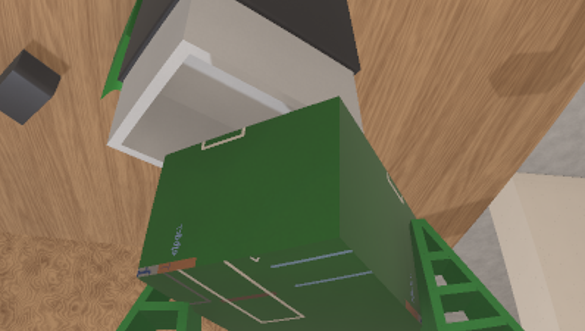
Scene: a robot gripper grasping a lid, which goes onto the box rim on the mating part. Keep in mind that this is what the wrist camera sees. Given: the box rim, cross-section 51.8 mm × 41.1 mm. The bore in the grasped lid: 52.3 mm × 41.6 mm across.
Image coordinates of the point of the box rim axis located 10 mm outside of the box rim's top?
[230, 172]
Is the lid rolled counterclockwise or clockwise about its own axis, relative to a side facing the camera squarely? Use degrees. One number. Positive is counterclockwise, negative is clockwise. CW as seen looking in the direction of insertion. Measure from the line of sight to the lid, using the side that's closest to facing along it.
+29
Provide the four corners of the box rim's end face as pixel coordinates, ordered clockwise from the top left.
[182, 39], [364, 136], [267, 209], [106, 145]
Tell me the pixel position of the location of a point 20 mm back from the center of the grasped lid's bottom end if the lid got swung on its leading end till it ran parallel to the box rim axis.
[308, 263]
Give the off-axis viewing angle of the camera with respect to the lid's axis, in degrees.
56
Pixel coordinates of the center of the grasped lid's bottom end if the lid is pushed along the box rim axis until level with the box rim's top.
[301, 167]
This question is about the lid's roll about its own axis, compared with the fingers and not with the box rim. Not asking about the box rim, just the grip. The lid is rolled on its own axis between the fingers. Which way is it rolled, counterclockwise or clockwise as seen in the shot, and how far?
Counterclockwise, 26°
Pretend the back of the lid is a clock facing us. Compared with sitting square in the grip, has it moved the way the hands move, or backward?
It has moved backward, 26°.
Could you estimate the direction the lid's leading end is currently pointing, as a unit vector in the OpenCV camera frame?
[0.02, -0.78, 0.62]
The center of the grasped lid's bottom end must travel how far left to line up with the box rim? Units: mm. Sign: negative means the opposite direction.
+17.9
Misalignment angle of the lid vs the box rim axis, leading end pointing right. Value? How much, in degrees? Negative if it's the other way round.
+5
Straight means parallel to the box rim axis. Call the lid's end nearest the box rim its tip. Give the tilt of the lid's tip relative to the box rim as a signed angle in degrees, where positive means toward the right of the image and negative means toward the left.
+5°
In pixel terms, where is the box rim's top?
[232, 140]
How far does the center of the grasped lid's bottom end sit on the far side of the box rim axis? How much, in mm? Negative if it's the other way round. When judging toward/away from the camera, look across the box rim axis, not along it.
+11.2
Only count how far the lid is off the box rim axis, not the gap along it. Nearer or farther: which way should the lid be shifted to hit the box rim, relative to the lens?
Nearer
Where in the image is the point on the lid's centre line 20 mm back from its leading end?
[300, 263]
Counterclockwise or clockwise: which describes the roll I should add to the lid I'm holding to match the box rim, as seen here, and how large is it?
Counterclockwise, 23°.
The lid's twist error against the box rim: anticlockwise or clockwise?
The twist error is clockwise.
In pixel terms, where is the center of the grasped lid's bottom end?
[303, 193]
